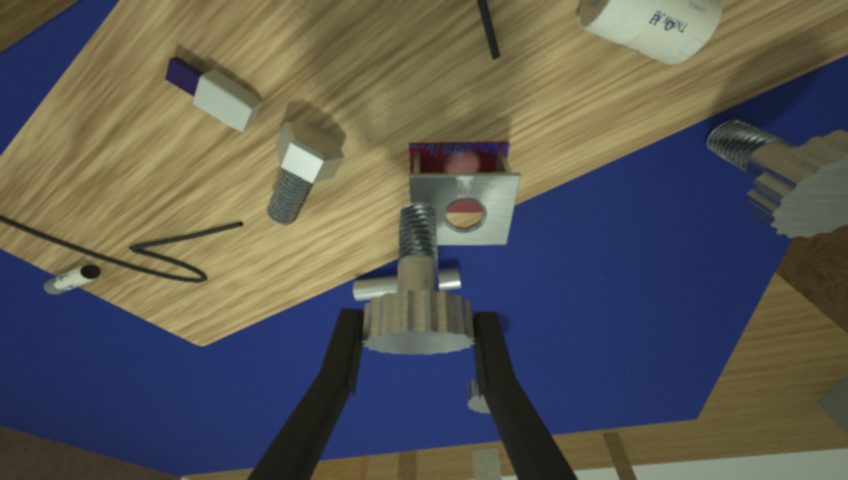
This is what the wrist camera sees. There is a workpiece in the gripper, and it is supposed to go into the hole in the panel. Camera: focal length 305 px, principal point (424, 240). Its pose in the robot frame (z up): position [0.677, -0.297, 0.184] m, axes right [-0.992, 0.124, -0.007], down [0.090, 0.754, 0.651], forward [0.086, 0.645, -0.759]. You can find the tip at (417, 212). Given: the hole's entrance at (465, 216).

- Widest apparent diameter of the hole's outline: 37 px
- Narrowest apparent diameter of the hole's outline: 29 px
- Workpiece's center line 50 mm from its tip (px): (418, 302)
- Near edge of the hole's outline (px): (464, 200)
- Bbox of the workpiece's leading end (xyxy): [400, 202, 434, 221]
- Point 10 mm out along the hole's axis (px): (466, 226)
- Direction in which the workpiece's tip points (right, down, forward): [-0.02, -0.86, 0.50]
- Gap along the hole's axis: 10 mm
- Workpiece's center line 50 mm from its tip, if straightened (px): (415, 282)
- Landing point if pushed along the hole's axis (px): (418, 202)

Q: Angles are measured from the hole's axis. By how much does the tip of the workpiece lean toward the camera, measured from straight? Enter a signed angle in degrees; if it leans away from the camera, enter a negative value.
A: 19°

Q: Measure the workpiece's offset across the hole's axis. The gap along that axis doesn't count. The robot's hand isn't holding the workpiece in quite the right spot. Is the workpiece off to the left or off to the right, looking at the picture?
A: It's off to the left.

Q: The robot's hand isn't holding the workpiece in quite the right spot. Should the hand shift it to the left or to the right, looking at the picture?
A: It should shift it to the right.

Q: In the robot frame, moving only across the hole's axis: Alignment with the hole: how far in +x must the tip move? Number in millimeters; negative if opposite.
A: -26

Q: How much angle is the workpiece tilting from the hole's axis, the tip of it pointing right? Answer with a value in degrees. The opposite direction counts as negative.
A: 0

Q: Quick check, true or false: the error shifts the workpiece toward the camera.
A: True

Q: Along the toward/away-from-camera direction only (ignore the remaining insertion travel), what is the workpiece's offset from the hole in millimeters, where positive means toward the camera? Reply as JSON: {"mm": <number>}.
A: {"mm": 12}

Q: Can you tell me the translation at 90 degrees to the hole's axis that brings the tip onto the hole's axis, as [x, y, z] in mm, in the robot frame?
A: [-25.7, 12.7, 0.0]

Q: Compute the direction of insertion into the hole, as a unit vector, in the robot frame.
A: [0.00, 0.00, -1.00]
